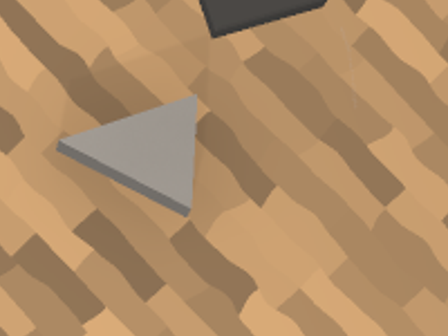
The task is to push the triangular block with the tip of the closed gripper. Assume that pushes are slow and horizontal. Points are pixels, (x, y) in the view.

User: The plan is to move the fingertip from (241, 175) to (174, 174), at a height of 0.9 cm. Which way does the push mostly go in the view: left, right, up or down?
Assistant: left

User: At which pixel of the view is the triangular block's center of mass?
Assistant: (147, 152)

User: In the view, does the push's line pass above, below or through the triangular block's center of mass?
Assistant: Below it

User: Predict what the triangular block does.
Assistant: It slides, and turns clockwise by about 15° (seen from above).
